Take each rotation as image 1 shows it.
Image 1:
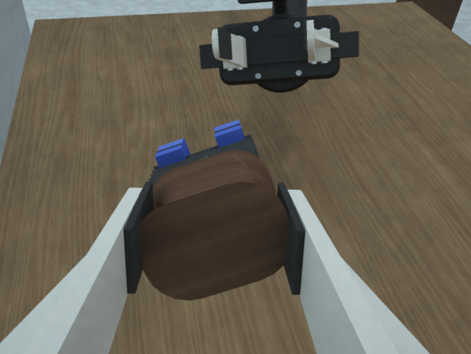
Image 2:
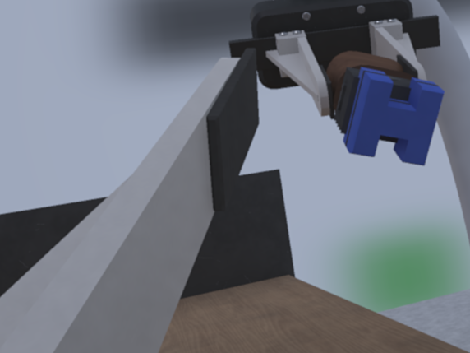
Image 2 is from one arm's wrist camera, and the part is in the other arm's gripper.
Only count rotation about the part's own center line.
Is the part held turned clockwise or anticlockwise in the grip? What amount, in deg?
Anticlockwise, 20°
